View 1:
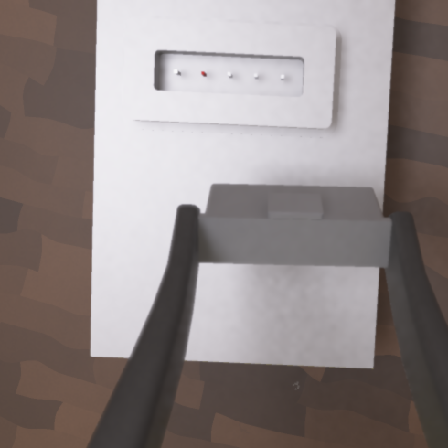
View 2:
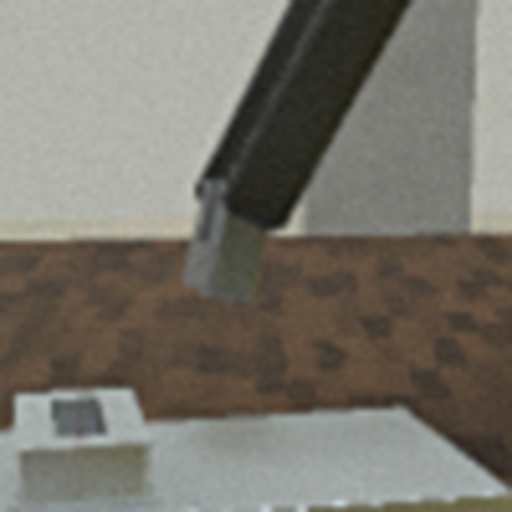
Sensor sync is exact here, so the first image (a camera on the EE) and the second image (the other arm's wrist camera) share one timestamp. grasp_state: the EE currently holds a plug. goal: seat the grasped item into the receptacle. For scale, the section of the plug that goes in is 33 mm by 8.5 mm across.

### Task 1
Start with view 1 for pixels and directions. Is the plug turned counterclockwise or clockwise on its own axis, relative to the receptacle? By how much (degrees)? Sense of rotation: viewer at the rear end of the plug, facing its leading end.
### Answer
Counterclockwise, 1 degree
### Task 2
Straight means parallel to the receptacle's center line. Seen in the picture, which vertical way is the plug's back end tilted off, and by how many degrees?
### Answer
Down, 16°
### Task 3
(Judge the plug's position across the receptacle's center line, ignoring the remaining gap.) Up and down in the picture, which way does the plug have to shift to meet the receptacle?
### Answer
Up
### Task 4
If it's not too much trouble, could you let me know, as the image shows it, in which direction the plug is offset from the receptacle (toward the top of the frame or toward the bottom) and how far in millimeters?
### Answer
Toward the bottom of the frame, 27.9 mm
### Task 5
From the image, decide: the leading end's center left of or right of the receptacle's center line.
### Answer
Right
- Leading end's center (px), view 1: (291, 204)
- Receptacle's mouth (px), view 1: (228, 73)
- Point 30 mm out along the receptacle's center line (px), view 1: (218, 59)
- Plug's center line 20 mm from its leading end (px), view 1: (294, 242)
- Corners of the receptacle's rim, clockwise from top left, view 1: (154, 49), (304, 56), (302, 97), (153, 90)
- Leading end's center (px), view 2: (214, 292)
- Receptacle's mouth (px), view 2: (77, 416)
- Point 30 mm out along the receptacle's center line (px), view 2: (68, 248)
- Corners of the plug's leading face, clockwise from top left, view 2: (181, 279), (222, 288), (251, 306), (205, 296)
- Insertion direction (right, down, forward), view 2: [0.04, 0.98, 0.17]
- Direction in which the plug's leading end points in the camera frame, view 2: [-0.23, 0.97, 0.11]
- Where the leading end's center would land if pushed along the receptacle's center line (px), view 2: (218, 391)
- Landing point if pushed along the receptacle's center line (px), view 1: (290, 198)
